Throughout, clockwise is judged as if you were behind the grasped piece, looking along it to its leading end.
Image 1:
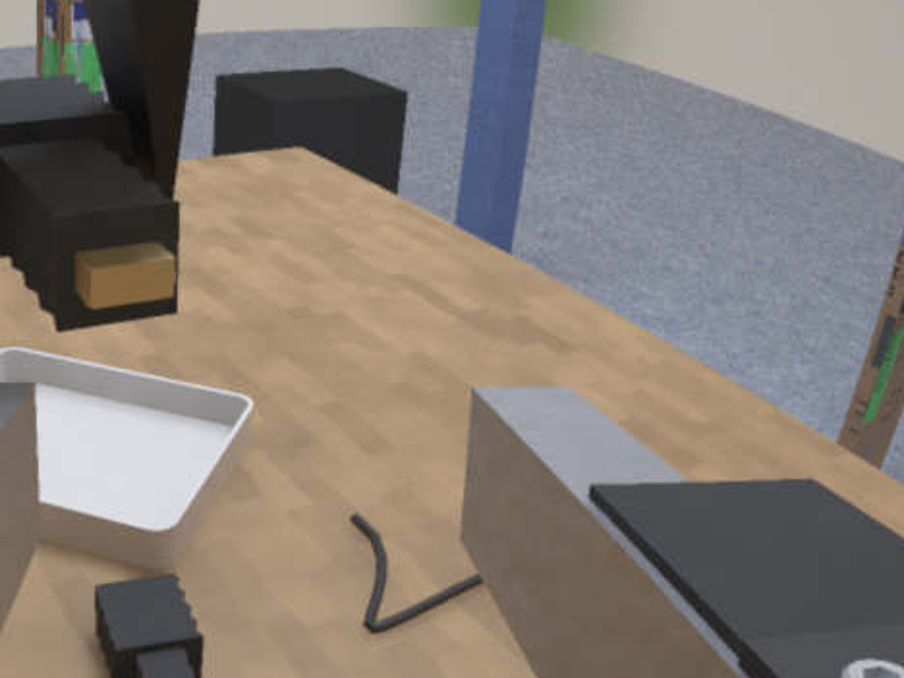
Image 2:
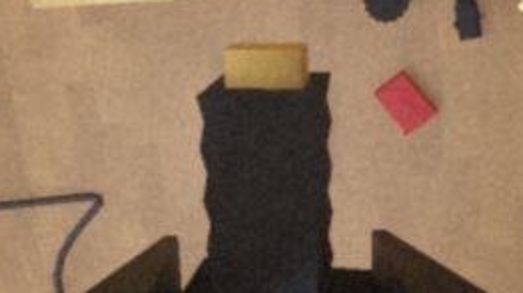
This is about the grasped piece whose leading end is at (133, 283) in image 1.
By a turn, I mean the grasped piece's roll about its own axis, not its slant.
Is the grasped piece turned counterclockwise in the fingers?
Yes
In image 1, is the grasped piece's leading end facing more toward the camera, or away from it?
Toward
